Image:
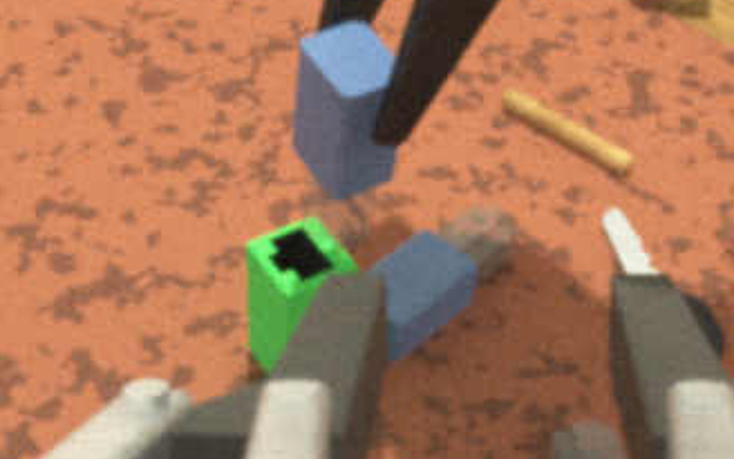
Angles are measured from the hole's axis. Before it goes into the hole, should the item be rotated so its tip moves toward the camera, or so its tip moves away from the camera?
It should be rotated so its tip moves toward the camera.
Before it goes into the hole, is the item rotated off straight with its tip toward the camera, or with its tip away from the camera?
It's rotated with its tip away from the camera.
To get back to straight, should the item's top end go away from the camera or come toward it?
Away
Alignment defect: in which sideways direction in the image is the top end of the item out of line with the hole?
Right
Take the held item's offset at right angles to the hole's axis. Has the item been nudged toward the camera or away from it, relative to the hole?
Toward it
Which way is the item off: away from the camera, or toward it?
toward
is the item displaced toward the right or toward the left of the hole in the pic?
toward the right
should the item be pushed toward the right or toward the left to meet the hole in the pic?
toward the left
